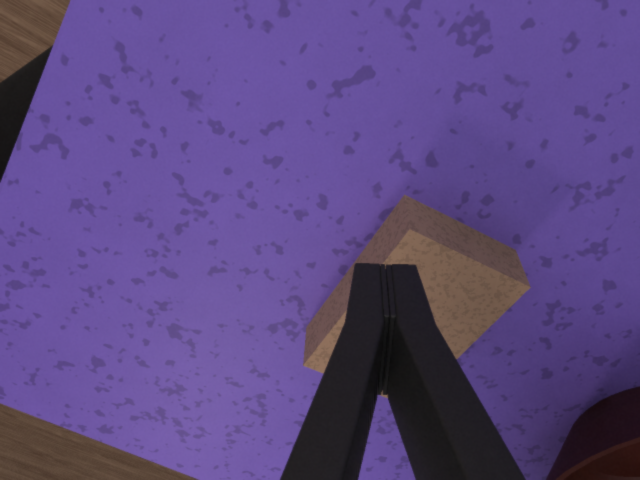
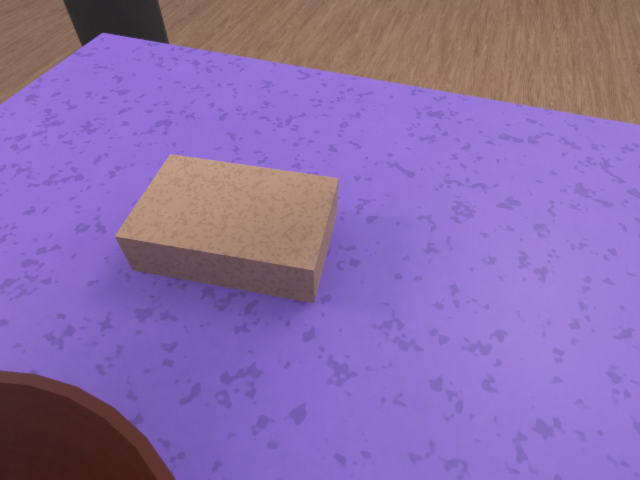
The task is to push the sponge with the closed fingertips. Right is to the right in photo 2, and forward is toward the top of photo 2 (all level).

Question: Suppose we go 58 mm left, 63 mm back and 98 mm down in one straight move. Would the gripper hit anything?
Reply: Yes.
